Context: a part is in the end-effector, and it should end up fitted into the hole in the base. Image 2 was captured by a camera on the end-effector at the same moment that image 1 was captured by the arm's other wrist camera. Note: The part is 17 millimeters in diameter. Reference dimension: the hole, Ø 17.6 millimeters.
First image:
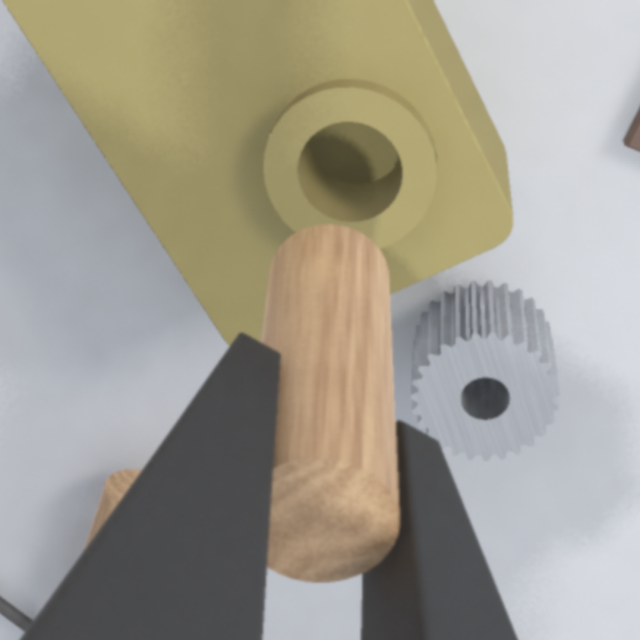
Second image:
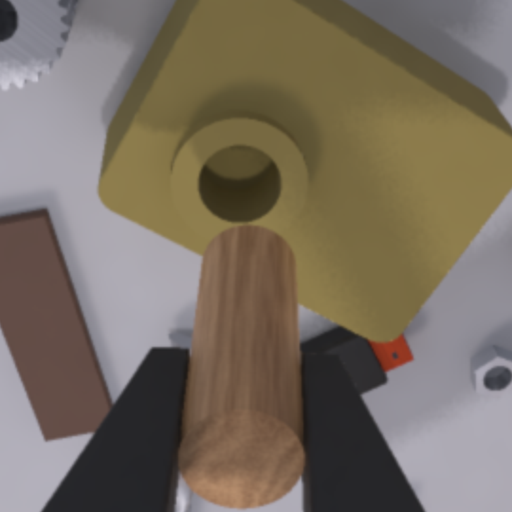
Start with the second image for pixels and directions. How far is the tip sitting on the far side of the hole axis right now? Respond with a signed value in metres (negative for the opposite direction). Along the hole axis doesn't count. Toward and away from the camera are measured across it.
-0.001

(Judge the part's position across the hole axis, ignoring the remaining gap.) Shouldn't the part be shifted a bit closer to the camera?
No

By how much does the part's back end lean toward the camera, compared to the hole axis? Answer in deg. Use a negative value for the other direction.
0.7

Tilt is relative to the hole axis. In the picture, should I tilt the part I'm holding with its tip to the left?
Yes

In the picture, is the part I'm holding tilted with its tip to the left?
No

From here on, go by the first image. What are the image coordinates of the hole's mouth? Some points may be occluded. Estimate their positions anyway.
x=350, y=172

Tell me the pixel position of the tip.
x=329, y=279

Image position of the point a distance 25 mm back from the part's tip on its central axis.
x=325, y=372

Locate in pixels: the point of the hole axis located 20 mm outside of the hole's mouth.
x=341, y=219

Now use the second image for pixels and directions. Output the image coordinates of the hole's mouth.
x=240, y=184

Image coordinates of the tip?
x=249, y=268

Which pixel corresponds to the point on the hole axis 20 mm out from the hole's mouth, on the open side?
x=244, y=226

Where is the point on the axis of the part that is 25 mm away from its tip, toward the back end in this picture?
x=246, y=342

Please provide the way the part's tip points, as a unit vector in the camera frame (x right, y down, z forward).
[-0.04, -0.56, 0.83]

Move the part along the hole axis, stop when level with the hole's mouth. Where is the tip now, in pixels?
x=239, y=180

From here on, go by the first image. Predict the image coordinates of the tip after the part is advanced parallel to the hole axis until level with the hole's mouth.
x=347, y=178

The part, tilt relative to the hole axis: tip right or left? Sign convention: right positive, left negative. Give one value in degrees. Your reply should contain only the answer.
-3.8
